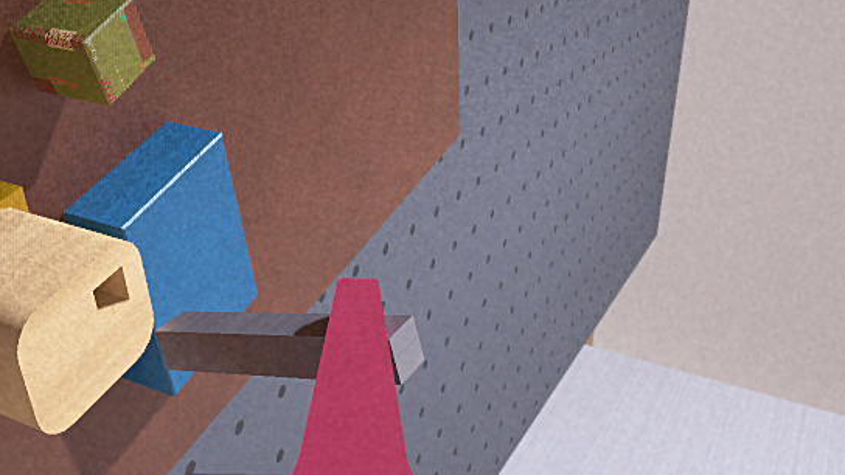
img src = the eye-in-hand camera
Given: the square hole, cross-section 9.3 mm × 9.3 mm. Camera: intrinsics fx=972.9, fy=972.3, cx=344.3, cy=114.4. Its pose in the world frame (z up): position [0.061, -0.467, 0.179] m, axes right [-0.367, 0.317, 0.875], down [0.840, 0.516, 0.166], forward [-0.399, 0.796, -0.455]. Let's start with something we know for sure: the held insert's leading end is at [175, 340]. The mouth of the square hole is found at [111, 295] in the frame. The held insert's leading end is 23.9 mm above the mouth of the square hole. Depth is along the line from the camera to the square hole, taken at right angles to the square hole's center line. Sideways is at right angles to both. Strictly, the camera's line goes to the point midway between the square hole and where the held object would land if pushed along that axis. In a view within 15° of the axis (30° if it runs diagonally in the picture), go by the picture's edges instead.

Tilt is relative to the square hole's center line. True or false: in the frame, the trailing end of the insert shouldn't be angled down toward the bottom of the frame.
False
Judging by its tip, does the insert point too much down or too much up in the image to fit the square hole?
down
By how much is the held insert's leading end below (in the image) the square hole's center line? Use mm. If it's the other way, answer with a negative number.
4.4
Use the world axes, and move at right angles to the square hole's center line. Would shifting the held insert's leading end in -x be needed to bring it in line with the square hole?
Yes
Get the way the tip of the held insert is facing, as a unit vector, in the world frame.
[0.16, 0.25, -0.96]
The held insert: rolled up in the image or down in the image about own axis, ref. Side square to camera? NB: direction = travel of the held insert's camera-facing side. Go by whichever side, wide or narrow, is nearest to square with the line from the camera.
Down
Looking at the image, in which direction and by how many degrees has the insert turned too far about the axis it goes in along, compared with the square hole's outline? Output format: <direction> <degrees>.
clockwise 9
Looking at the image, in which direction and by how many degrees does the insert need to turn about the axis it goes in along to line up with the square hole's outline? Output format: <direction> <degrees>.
counterclockwise 9
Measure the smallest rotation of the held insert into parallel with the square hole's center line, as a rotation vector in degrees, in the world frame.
[-14, 9, 0]
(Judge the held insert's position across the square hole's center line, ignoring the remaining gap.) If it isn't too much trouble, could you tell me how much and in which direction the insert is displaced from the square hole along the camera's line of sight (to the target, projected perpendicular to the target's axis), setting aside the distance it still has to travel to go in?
7.4 mm toward the camera
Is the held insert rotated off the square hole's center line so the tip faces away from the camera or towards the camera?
Away
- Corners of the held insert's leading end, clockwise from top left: [155, 331], [183, 311], [194, 348], [167, 369]
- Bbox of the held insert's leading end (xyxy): [155, 311, 194, 369]
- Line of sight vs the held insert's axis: 45°
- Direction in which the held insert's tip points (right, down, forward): [-0.82, 0.10, 0.57]
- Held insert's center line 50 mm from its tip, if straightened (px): [408, 419]
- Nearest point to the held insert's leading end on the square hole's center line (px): [202, 324]
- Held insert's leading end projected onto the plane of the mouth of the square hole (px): [83, 308]
